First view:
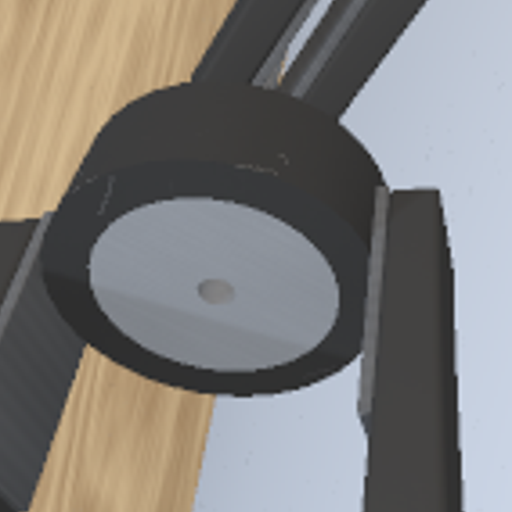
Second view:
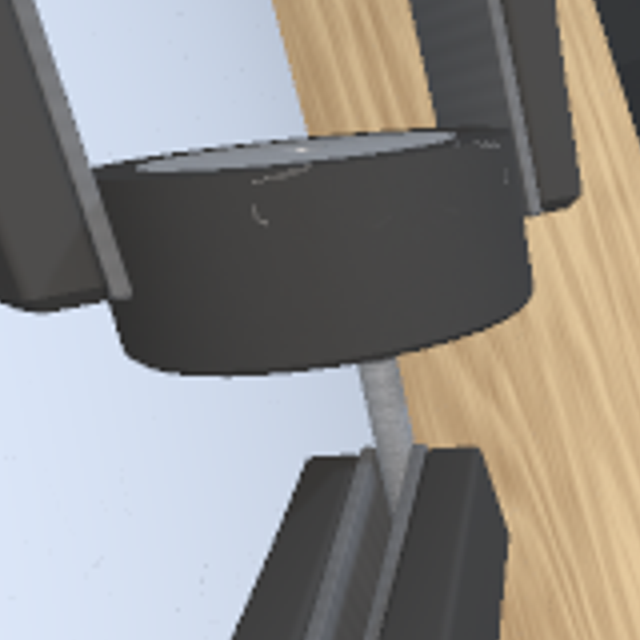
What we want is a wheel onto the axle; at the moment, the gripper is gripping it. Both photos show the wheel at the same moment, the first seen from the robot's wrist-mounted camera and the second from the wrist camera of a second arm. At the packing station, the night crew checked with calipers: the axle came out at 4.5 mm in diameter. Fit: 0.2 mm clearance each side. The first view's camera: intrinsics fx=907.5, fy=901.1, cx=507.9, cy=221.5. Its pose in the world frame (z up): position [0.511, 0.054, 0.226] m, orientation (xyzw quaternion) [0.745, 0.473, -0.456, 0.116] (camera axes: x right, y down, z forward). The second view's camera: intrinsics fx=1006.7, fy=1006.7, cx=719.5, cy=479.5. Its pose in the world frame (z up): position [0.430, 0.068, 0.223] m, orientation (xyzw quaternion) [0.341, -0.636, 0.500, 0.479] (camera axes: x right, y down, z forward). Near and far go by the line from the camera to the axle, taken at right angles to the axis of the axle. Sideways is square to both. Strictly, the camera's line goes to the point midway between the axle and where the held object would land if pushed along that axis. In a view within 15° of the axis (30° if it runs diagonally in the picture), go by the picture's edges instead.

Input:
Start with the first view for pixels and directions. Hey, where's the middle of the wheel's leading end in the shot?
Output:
(243, 204)
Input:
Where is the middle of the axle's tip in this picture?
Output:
(230, 182)
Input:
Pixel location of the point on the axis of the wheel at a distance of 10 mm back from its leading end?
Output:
(228, 251)
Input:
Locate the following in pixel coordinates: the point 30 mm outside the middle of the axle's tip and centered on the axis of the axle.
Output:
(181, 330)
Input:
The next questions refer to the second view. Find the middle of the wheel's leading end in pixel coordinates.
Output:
(341, 318)
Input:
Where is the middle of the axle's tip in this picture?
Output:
(376, 358)
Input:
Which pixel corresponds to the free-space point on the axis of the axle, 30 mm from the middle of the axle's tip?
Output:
(315, 77)
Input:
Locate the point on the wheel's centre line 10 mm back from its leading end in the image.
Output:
(320, 226)
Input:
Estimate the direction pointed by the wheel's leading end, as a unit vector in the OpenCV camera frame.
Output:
[0.07, 0.91, 0.40]
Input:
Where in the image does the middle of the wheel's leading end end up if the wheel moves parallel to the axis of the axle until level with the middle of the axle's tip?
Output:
(352, 364)
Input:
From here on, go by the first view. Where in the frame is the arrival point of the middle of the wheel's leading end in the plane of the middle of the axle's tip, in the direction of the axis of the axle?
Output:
(249, 182)
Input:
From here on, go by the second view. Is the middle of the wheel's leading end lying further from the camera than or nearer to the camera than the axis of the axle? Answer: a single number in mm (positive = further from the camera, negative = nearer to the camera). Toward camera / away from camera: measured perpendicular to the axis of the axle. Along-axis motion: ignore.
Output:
-1
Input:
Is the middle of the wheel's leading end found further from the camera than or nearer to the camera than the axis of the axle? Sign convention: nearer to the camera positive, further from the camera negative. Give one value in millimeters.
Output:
1
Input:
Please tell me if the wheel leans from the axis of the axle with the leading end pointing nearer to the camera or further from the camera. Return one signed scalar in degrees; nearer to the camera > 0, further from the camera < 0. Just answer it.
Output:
0
